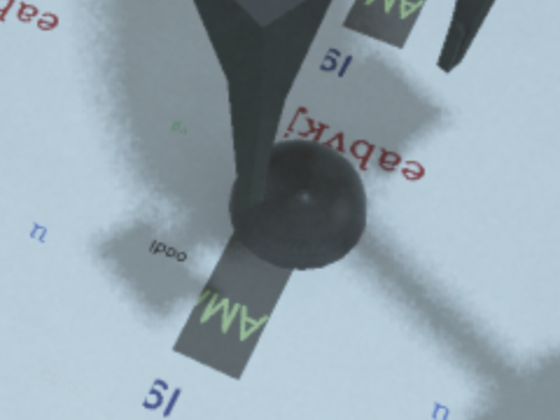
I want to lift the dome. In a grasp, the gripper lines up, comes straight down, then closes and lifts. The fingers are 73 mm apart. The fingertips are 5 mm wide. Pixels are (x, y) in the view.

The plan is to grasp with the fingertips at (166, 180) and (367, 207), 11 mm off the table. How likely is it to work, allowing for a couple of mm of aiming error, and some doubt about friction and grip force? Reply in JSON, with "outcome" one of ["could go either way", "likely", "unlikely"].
{"outcome": "could go either way"}
